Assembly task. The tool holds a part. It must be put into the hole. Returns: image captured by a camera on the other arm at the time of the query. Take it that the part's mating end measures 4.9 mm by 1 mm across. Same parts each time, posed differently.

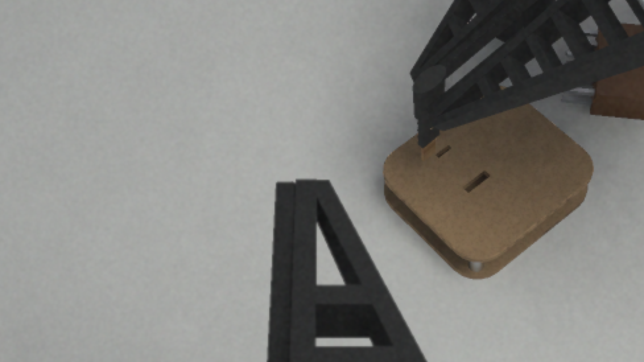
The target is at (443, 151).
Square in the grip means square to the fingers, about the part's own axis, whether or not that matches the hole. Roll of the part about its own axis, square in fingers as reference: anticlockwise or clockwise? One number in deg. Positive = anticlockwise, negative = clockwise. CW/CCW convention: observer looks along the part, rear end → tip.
23.7

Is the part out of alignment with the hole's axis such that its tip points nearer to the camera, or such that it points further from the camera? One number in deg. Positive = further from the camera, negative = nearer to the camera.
7.4

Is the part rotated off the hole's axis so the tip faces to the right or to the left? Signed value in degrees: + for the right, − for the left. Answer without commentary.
0.4

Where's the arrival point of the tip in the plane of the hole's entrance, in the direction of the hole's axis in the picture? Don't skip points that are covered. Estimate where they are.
(428, 163)

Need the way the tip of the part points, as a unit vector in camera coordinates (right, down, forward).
[0.10, 0.38, 0.92]

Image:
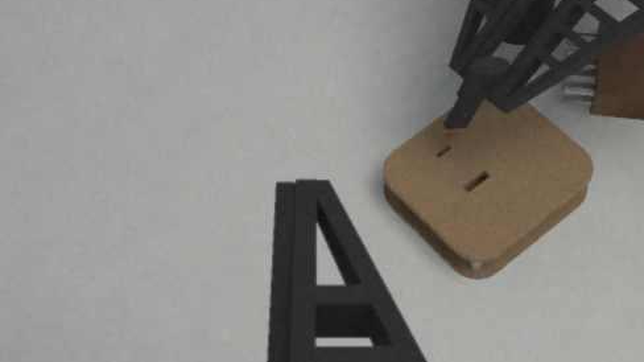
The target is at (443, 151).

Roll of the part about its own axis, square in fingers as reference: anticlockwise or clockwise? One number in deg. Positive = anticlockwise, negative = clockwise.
-27.3

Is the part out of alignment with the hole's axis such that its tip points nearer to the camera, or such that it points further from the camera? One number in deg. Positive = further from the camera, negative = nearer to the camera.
6.4

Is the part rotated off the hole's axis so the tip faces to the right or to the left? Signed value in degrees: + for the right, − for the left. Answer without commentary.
-13.7

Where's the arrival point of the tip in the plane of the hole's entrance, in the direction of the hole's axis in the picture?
(445, 147)

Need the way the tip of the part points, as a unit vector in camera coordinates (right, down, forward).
[-0.15, 0.37, 0.92]

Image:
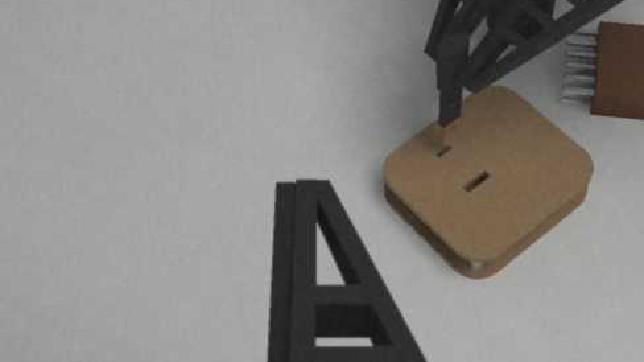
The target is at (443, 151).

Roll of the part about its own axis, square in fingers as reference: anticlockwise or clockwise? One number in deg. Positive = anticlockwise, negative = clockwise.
0.0

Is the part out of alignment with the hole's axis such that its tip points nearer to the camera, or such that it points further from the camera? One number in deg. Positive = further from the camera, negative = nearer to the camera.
0.5

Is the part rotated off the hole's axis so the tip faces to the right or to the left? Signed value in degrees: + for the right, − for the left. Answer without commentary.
0.4

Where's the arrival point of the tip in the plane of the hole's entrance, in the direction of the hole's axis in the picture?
(447, 151)

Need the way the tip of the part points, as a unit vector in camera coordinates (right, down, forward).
[0.09, 0.49, 0.87]

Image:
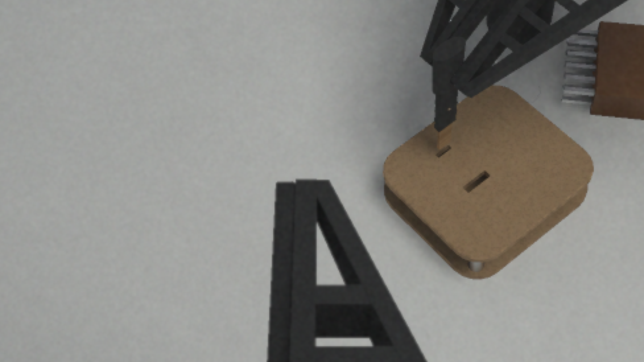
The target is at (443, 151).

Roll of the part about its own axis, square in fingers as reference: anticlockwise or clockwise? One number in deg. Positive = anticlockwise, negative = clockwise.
0.0

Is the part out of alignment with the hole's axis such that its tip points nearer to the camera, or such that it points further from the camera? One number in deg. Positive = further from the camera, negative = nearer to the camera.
0.0

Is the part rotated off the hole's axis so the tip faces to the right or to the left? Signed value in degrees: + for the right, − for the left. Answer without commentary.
0.0

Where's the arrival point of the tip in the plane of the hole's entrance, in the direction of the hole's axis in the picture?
(443, 151)

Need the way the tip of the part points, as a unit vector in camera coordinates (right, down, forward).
[0.08, 0.50, 0.86]

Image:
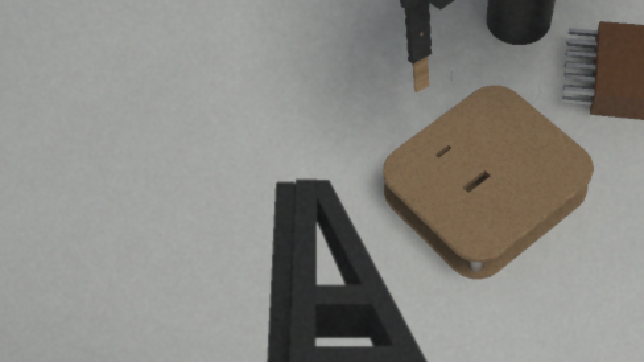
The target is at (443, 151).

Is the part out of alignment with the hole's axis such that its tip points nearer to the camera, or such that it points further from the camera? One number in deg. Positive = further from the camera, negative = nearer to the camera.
-13.7

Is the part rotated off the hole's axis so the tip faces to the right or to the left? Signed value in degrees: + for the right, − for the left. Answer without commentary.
3.7

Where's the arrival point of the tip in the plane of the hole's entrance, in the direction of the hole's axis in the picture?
(421, 139)

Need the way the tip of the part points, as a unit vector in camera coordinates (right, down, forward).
[0.12, 0.69, 0.71]

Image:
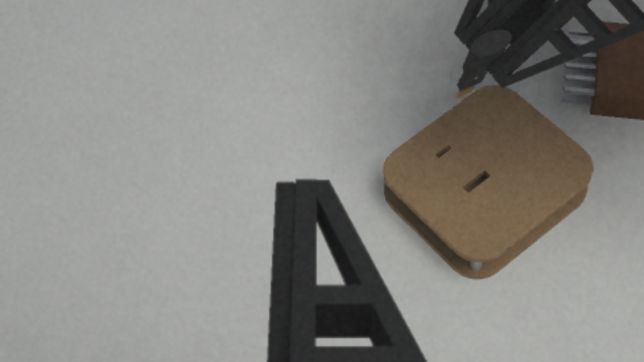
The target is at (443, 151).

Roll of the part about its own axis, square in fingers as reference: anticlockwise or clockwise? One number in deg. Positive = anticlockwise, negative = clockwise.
-15.8

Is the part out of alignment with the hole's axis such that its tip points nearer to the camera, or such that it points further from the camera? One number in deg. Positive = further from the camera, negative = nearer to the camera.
21.1

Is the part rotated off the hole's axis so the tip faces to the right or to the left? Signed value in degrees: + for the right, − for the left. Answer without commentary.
-6.8

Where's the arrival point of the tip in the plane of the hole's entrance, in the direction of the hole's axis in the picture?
(460, 138)

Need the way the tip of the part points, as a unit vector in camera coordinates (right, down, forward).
[0.00, 0.14, 0.99]
